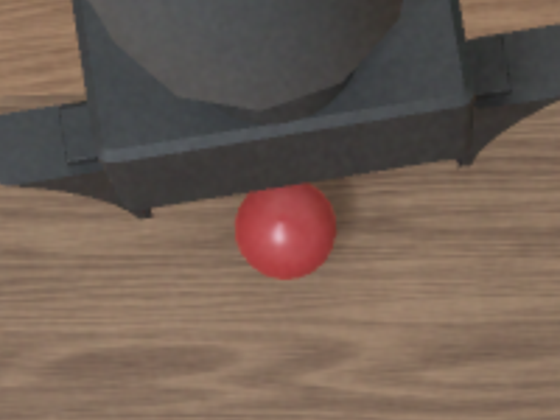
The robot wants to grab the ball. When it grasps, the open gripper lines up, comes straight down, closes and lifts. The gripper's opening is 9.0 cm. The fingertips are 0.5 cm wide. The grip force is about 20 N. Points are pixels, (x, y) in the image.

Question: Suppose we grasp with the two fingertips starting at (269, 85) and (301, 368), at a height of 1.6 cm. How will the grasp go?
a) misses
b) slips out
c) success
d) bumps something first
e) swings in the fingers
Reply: c
